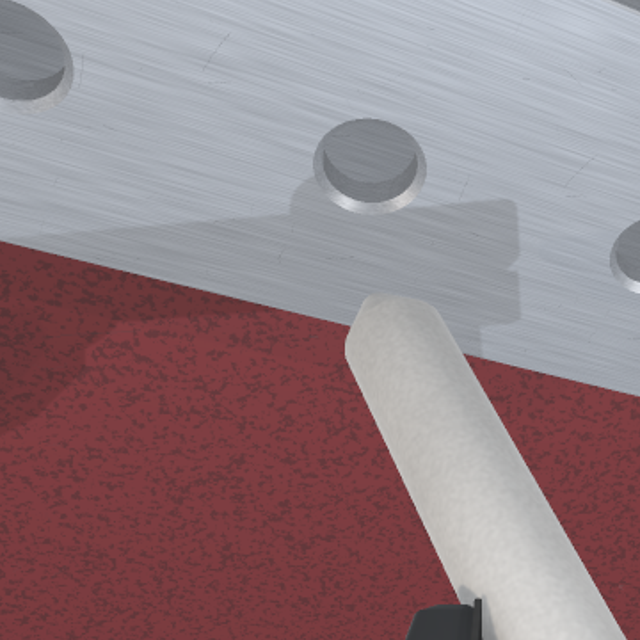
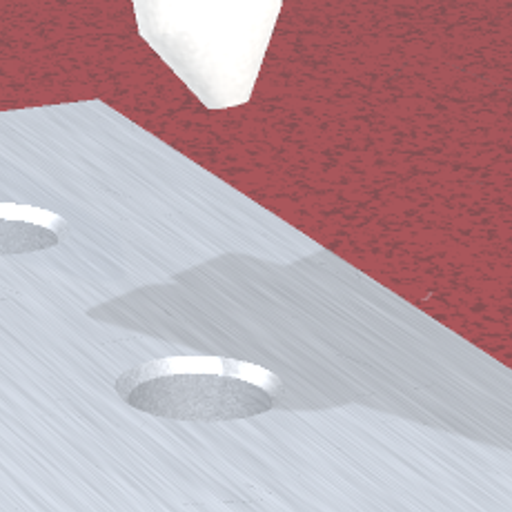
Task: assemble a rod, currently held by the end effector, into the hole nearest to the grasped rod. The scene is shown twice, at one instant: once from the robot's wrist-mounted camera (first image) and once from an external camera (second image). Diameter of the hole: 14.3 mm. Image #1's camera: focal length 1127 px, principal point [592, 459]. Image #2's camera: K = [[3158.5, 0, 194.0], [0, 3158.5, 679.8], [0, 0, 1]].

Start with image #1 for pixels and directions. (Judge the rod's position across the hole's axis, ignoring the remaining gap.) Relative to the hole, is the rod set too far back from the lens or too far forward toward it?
Too far back from the lens, 3 mm.

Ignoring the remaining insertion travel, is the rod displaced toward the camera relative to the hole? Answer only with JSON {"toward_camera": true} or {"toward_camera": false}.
{"toward_camera": false}

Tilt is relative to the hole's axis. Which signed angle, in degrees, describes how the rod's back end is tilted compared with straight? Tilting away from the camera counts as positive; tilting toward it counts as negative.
-2°

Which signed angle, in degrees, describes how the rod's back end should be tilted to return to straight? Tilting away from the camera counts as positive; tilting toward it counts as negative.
+2°

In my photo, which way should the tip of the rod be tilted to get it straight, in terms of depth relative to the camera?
Toward the camera

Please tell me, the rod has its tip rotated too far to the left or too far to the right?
Too far to the left.

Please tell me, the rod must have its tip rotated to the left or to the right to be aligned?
To the right.
